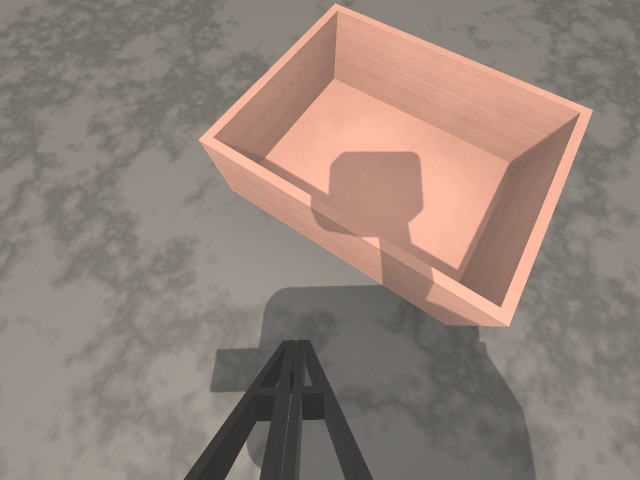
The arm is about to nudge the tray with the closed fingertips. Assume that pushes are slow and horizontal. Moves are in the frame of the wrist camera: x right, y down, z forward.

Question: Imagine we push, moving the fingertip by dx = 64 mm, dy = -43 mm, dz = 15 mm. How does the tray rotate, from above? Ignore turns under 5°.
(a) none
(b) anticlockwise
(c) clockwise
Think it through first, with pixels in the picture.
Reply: The push goes from [296, 349] to [435, 243].
In the picture, it goes mostly right.
The center of mass is at [384, 163]. Projected to the push's height, it's at [381, 170].
The push's line passes below the center of mass.
Pushing right, below the center of mass, turns it counterclockwise.
Answer: b

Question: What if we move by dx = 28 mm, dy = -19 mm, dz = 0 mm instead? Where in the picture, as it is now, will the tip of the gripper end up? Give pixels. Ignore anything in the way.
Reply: [364, 304]

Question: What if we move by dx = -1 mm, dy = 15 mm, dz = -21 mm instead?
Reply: [287, 425]

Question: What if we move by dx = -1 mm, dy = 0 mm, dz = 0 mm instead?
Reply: [294, 349]
